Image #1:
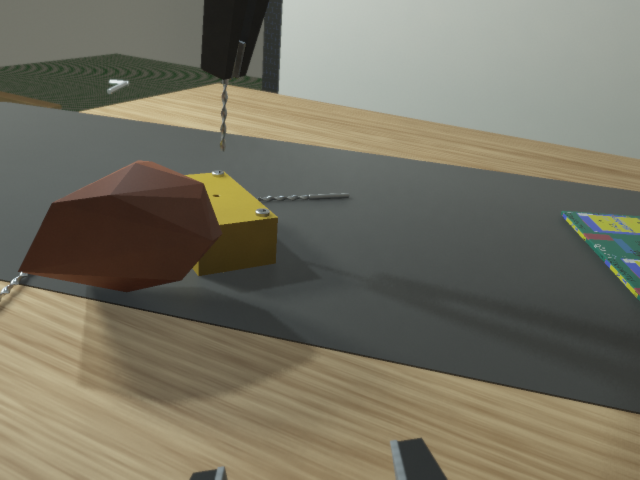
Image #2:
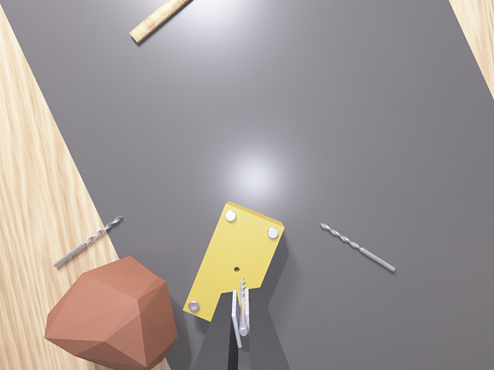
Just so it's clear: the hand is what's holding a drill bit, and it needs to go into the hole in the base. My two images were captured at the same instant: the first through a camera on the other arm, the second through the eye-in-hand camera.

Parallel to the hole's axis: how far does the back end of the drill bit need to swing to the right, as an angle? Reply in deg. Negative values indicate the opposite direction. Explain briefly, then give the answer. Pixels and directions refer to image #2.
Leading end at [242, 280]
50 mm back along its center line: [243, 321]
If it were straight, that would be at [237, 322]
The difference has a component of 5.5 px to the right
At about 2.62 px/mm, that's 5.5 / 2.62 = 2.1 mm
Its back end leans asin(2.1 / 50) = 2° that way, so its leading end points to the left
Final answer: -2
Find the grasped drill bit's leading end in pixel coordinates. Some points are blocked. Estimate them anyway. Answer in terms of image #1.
[222, 150]
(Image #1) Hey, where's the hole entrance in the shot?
[216, 195]
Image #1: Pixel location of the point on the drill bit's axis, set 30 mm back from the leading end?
[224, 89]
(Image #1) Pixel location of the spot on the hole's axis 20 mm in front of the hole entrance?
[216, 157]
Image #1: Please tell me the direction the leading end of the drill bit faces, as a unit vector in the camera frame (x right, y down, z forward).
[-0.09, 0.93, 0.37]
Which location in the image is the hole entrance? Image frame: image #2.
[236, 269]
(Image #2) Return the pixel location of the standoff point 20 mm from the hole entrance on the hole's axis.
[234, 280]
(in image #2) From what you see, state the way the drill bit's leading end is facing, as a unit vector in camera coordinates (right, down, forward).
[-0.02, -0.01, 1.00]
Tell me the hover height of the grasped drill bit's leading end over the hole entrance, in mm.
22.1 mm
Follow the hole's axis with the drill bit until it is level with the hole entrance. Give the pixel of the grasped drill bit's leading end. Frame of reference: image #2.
[244, 268]
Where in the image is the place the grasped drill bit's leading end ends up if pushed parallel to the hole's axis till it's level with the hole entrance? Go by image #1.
[222, 193]
